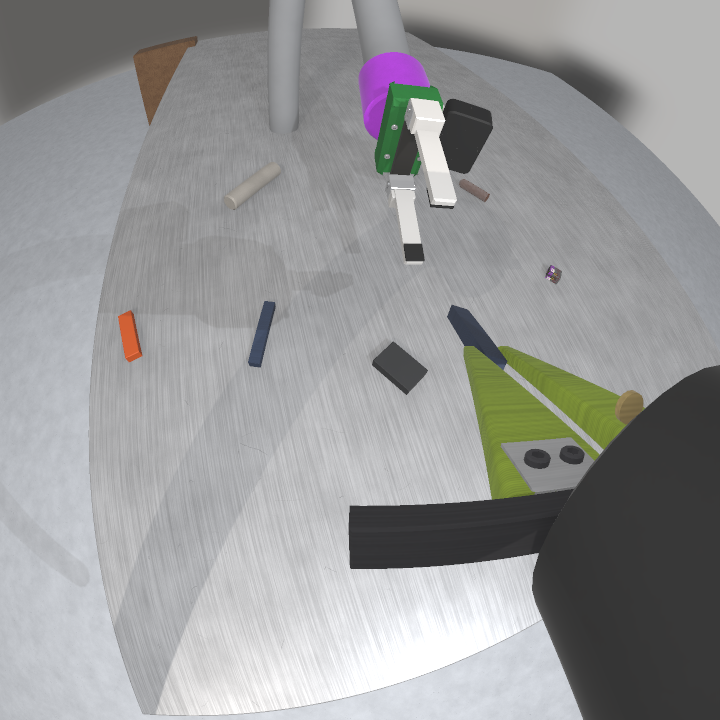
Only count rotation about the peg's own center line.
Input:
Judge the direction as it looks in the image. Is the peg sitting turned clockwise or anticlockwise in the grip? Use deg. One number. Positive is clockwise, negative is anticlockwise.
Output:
15.2
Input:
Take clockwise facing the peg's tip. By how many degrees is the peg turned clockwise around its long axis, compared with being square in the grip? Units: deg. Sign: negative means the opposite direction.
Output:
-15.2
